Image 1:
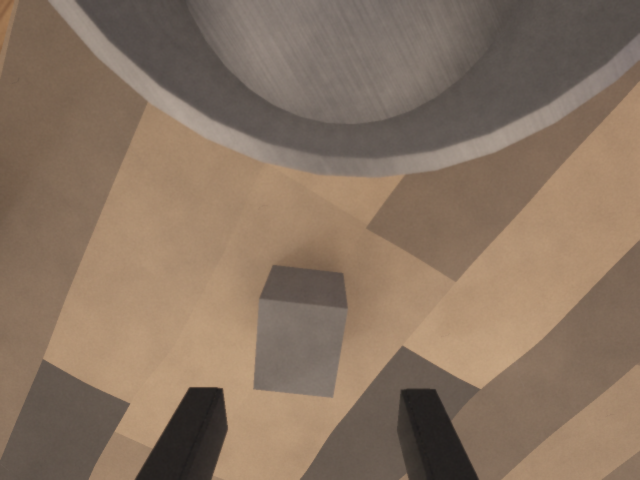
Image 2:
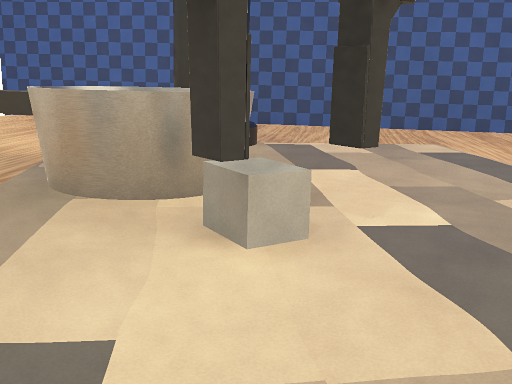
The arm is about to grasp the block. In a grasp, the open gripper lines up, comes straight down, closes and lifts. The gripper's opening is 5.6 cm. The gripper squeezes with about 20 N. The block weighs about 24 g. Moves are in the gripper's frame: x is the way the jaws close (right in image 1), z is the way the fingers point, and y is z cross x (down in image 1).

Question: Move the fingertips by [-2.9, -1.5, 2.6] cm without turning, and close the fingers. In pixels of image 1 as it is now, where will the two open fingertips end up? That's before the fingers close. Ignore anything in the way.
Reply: [168, 322] and [311, 322]

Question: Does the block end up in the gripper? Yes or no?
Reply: No

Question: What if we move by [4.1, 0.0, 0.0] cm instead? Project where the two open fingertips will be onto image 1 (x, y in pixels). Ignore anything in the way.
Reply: [353, 409] and [528, 411]

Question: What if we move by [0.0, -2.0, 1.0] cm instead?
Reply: [229, 335] and [396, 336]
